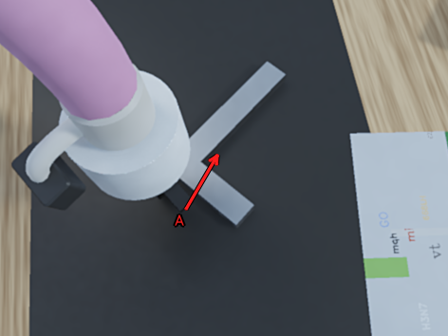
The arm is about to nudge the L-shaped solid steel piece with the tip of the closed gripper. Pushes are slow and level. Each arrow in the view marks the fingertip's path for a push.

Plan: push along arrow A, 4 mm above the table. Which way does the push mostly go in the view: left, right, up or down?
up

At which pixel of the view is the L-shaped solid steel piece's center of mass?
(224, 142)

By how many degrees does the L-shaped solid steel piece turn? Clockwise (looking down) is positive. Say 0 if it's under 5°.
0
